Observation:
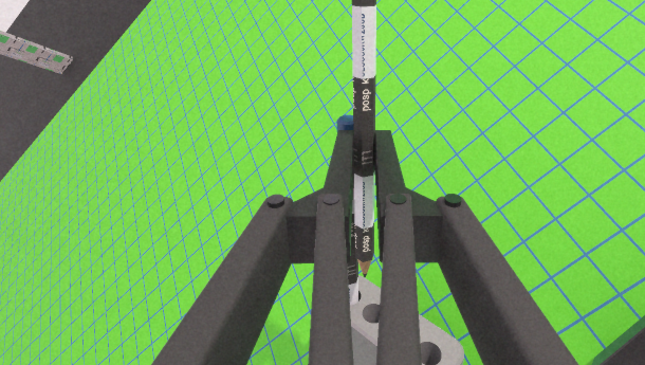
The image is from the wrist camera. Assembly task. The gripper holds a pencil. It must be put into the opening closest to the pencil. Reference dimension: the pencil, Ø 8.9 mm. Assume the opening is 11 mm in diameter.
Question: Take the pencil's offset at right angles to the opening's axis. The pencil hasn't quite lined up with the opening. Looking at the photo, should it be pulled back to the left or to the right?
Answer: It should be pulled back to the right.

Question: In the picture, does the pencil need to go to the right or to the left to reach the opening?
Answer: It needs to go to the right.

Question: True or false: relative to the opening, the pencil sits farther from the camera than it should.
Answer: True

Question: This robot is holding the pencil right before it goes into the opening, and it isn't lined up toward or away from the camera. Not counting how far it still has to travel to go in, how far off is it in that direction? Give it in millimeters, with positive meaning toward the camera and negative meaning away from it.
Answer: -0.9 mm

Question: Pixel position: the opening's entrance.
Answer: (373, 313)

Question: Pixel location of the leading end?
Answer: (364, 276)

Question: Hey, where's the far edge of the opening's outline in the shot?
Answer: (373, 303)

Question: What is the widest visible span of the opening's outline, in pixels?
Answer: 23 px

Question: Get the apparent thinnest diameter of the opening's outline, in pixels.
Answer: 20 px

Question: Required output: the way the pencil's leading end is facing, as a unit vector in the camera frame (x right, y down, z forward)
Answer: [0.00, 0.93, 0.37]

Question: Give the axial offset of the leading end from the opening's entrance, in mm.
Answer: 21.6 mm

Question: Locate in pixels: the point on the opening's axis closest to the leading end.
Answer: (374, 278)

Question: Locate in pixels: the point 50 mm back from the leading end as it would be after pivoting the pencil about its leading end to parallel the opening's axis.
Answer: (365, 183)
